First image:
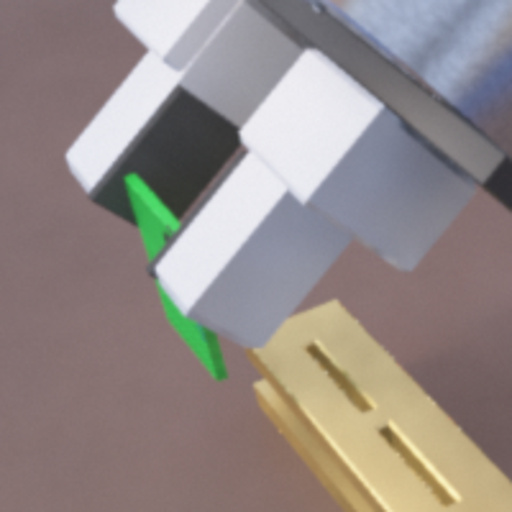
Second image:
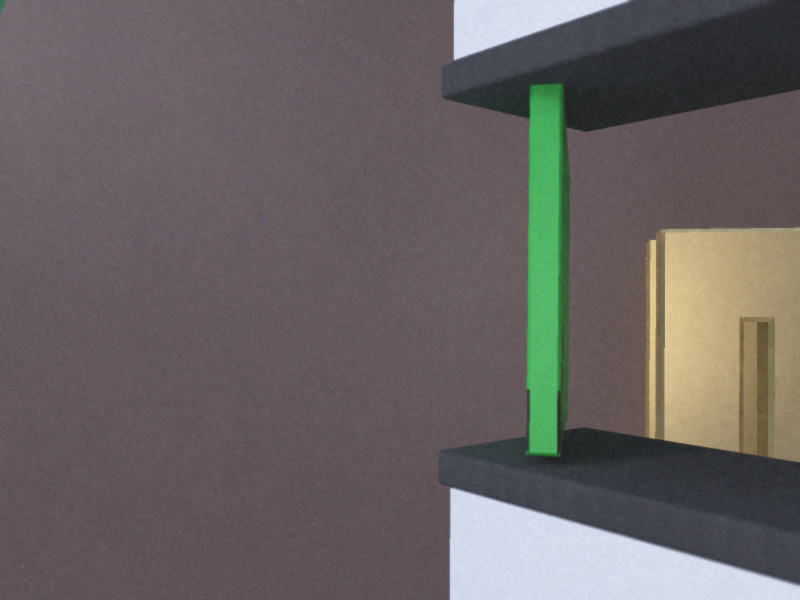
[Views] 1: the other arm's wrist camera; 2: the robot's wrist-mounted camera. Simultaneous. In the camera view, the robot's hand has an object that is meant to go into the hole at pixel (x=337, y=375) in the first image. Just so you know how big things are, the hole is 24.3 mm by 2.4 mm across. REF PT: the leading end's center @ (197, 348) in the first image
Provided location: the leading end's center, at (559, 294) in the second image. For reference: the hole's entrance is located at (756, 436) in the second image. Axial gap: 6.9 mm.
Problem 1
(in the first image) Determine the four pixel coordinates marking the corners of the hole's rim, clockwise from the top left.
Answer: (303, 345), (314, 340), (374, 406), (362, 411)

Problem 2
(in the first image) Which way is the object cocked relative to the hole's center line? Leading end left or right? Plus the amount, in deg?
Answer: Right, 1°

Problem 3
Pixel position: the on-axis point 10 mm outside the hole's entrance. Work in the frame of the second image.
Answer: (781, 452)

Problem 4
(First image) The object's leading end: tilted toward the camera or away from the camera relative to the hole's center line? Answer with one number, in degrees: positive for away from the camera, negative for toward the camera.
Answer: -1

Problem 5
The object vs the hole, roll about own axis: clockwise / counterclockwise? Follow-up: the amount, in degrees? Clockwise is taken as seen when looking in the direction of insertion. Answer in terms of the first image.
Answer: 0°

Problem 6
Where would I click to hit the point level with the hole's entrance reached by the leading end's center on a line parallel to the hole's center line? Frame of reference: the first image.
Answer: (205, 376)

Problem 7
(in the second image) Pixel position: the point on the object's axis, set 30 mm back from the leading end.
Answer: (546, 269)

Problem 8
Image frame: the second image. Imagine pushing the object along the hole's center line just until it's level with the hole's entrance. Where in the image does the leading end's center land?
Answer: (560, 295)

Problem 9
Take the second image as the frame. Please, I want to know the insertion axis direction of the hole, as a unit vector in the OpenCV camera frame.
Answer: [0.22, 0.02, 0.98]

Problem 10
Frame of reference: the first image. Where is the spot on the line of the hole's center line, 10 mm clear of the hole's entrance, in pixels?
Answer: (330, 334)

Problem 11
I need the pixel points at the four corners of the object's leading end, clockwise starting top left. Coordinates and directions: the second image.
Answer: (549, 180), (570, 179), (568, 410), (547, 409)

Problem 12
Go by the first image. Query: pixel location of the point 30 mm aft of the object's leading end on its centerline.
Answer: (157, 213)

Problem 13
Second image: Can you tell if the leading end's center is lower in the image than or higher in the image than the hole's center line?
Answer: Higher

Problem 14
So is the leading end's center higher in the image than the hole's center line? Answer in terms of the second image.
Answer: Yes

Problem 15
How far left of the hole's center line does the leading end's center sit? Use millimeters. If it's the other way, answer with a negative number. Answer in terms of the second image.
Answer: 20.4

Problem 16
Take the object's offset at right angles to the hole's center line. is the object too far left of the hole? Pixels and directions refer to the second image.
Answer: yes
